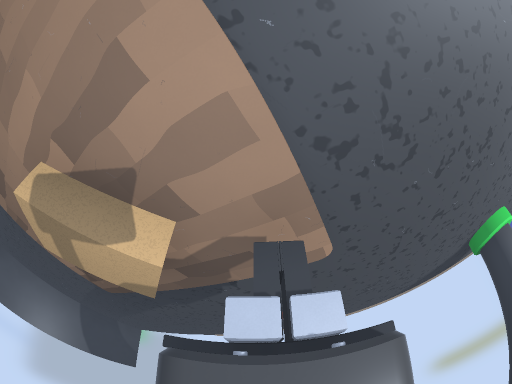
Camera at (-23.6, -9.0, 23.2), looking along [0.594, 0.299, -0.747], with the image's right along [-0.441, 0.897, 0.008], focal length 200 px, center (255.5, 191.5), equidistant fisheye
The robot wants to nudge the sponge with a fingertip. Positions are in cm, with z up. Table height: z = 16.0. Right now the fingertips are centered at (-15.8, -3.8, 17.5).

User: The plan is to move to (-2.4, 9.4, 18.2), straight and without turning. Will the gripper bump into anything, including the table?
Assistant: No
